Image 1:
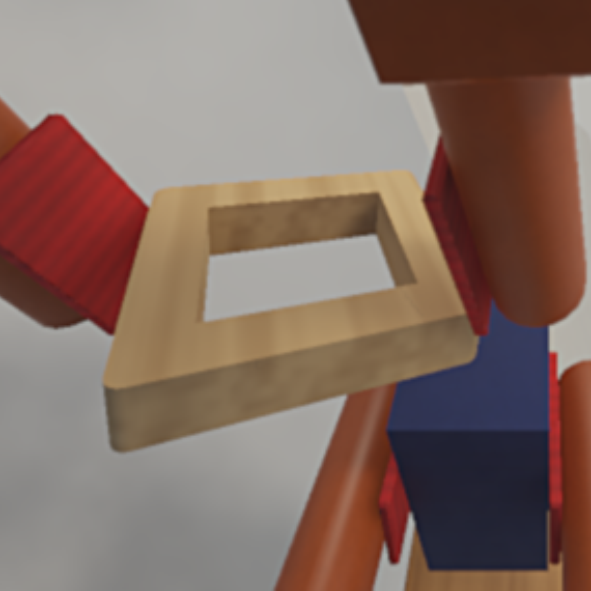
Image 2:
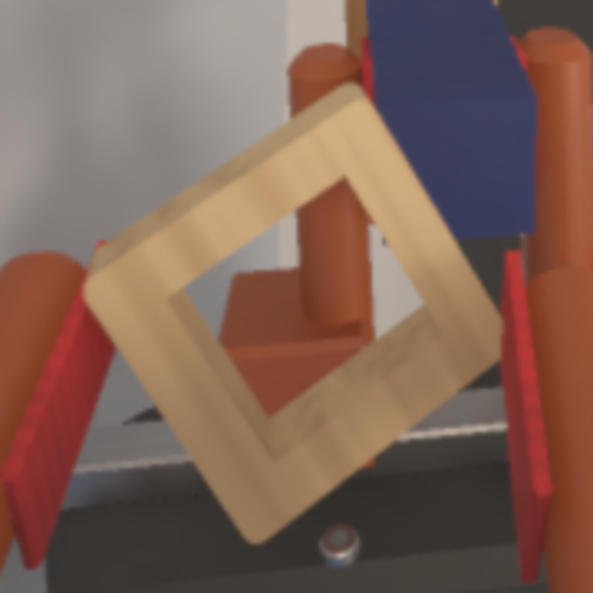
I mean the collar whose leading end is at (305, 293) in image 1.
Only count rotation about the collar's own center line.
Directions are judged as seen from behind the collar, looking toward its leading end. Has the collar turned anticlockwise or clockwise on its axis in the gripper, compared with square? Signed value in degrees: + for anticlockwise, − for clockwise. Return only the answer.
32

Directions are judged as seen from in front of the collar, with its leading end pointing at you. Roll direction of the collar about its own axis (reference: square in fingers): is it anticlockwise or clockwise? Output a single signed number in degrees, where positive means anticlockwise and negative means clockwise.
-32

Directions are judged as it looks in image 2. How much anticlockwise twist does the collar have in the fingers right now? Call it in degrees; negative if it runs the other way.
32

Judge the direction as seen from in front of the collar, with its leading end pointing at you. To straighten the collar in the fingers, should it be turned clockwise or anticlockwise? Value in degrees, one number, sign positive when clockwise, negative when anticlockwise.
-32
